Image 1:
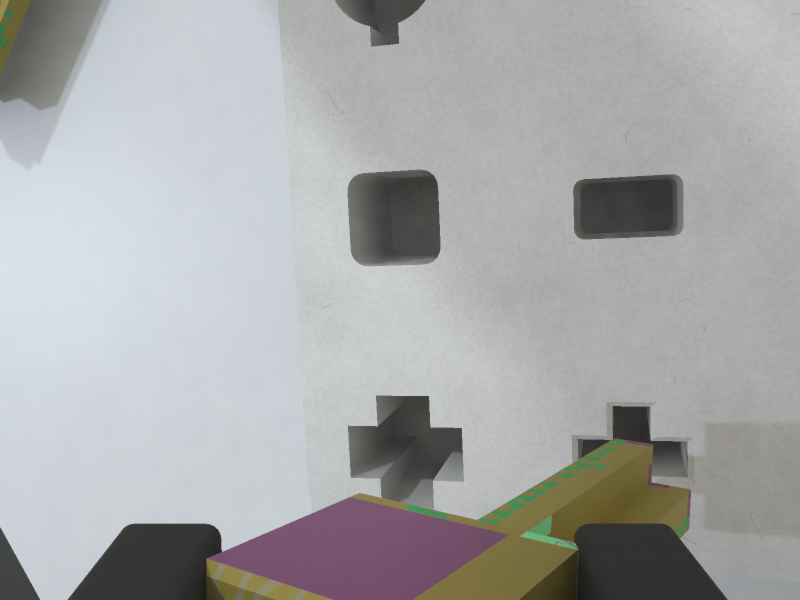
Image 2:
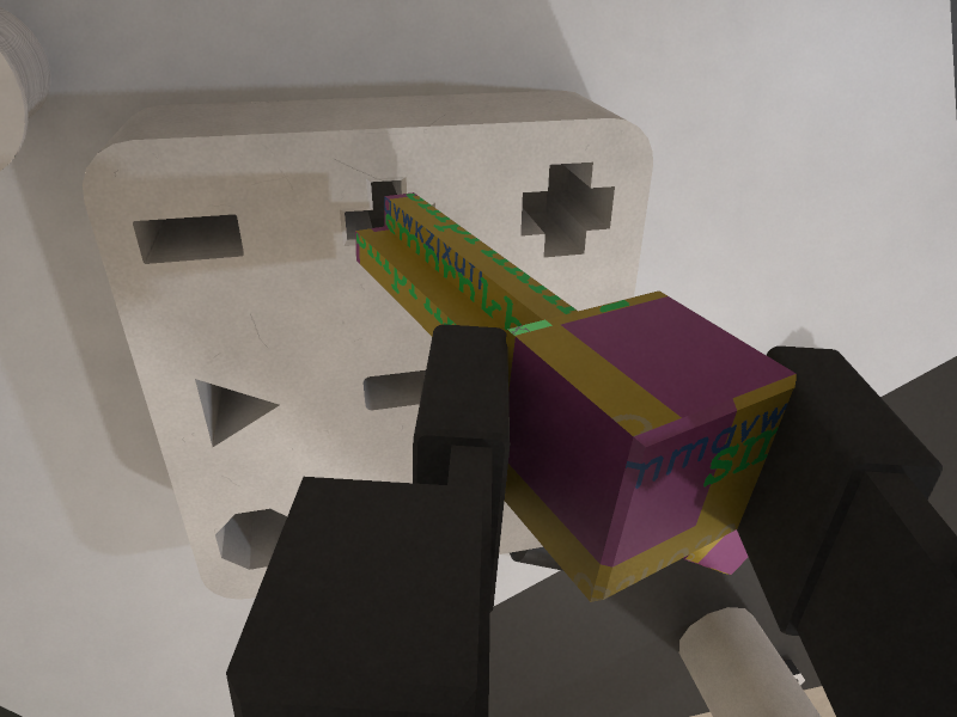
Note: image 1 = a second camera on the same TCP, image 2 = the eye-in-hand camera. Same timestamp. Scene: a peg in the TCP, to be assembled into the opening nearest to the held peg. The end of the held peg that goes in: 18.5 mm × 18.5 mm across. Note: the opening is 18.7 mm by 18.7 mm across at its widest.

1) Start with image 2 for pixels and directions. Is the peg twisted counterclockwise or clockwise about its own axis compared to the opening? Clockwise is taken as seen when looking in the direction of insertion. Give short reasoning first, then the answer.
Across its tip, its midline runs from (398, 280) to (399, 194)
Matched to the opening, that would run from (400, 279) to (397, 194)
So it's rolled about 3° clockwise
Answer: clockwise

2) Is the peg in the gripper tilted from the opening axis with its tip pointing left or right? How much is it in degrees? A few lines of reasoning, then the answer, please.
Tip at (398, 238)
50 mm back along its center line: (546, 364)
If it were straight, that would be at (445, 371)
The difference has a component of 100.4 px right
At about 6.91 px/mm, that's 100.4 / 6.91 = 14.5 mm
Its rear end leans asin(14.5 / 50) = 17° that way, so its tip points left
Answer: 17° left

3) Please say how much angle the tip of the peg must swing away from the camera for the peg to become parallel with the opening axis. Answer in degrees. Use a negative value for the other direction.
8

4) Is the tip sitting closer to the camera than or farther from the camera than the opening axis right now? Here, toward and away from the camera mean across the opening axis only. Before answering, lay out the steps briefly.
Image 2: tip at (398, 238), opening at (389, 224)
Image 1: tip at (630, 497), opening at (632, 459)
Let g be the gap along the axis, d the offset away from image 2's camera, and s the offset to the right in image 2
s ≈ 0.9 mm
In image 2 it looks 3.3 mm out along the axis: 0.36 g + 0.93 d - 0.01 s = 3.3
In image 1 it looks 6.0 mm out along the axis: 0.29 g - 0.93 d + 0.21 s = 6.0
Solving: g = 14.0 mm, d = -1.9 mm
Answer: closer
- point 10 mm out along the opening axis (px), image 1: (633, 477)
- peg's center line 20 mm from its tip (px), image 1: (586, 534)
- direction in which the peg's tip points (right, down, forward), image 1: [0.55, -0.07, 0.83]
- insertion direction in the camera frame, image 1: [0.26, -0.12, 0.96]
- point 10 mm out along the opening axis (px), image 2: (395, 241)
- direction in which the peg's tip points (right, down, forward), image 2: [-0.52, -0.50, 0.69]
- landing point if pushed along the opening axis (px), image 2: (390, 215)
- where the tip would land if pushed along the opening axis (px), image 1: (629, 470)

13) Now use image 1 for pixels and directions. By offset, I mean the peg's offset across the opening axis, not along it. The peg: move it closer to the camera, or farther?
Closer

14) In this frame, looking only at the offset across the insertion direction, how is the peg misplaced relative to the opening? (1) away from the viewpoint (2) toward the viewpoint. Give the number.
1
